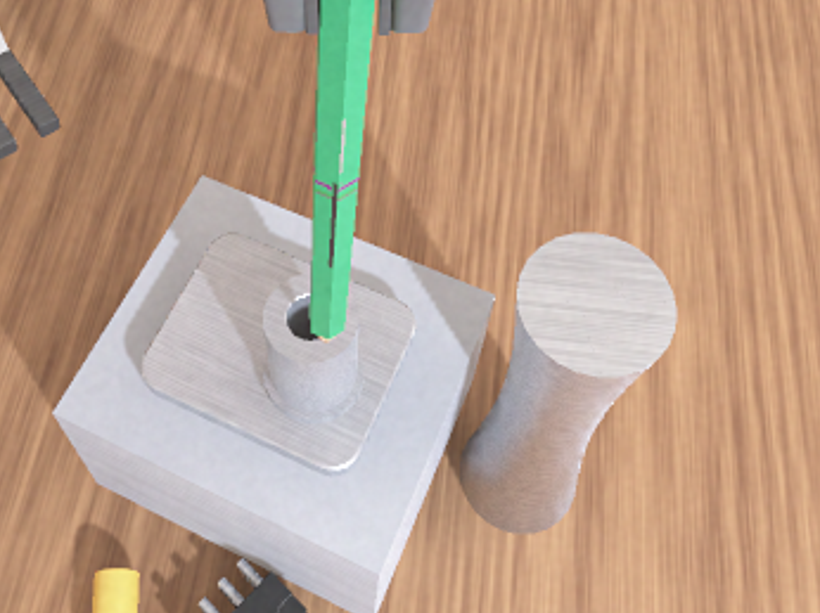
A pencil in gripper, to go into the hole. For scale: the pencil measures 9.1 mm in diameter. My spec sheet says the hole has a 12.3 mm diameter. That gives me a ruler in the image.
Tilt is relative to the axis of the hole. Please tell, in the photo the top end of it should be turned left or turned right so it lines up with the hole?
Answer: left

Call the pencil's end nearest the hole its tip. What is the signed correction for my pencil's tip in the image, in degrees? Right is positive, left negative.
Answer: 2.0°

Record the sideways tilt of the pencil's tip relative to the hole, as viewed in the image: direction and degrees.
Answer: Left, 2.0°

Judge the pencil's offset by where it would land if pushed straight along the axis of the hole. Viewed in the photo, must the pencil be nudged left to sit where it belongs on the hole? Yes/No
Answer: Yes

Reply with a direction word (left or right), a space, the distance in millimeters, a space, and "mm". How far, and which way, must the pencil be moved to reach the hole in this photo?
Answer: left 4 mm

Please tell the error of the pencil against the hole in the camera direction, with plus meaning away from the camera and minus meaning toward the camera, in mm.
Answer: -10 mm
